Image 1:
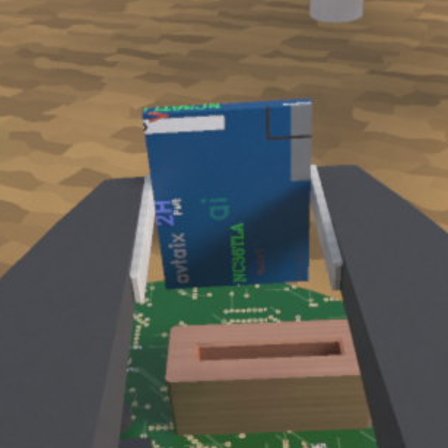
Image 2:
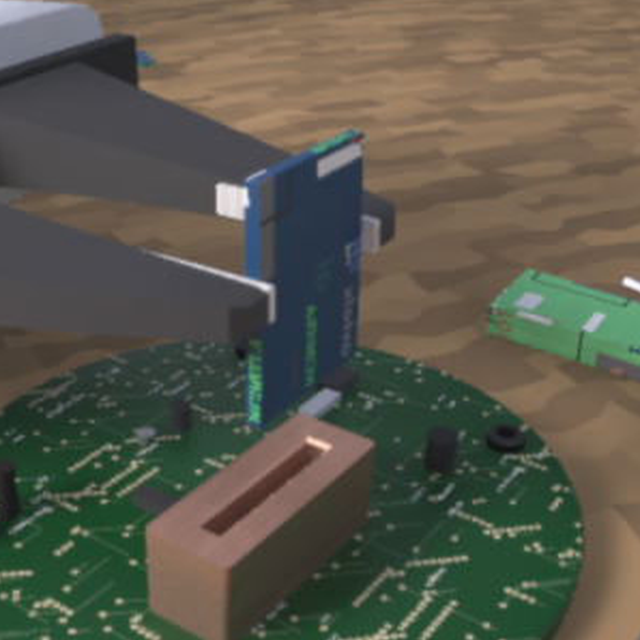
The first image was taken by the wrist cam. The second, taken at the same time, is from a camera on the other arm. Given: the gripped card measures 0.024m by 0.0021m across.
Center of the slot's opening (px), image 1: [269, 349]
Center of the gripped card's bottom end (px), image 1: [237, 282]
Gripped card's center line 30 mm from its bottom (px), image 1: [227, 118]
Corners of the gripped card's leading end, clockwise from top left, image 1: [166, 282], [307, 274], [308, 282], [165, 290]
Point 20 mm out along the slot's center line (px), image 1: [266, 258]
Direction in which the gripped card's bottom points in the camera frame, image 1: [0.05, 0.83, 0.56]
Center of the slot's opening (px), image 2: [266, 483]
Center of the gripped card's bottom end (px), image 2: [304, 387]
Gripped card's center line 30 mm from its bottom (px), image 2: [307, 169]
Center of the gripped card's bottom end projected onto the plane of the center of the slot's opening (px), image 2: [301, 472]
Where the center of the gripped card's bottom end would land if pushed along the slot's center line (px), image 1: [240, 340]
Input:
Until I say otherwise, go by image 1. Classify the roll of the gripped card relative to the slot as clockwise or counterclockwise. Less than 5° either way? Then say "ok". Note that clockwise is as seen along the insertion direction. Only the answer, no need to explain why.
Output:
ok
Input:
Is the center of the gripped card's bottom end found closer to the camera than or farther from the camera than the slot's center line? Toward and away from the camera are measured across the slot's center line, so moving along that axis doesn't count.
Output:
Farther
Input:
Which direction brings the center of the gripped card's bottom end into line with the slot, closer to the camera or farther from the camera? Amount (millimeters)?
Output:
Closer, 2.4 mm
